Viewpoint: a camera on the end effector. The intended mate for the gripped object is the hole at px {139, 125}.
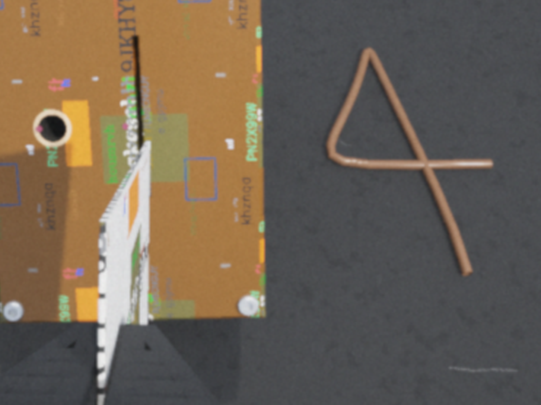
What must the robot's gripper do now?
Swing the gripped object's tail end 9° away from the camera, pivoting on its tip. Twist it 3° counterclockwise, as seen from its tail end. Shift the gripped object 9.6 mm left and 18.8 mm toward the camera. Then push it straight in.
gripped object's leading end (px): (146, 247)
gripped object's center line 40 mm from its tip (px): (132, 304)
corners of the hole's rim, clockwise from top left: (131, 37), (138, 37), (146, 209), (140, 209)
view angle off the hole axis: 15°
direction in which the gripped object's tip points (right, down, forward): [0.02, -0.04, 1.00]
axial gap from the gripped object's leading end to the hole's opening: 42.9 mm
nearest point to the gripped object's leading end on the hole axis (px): (125, 169)
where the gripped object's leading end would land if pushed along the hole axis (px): (156, 189)
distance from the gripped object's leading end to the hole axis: 21.2 mm
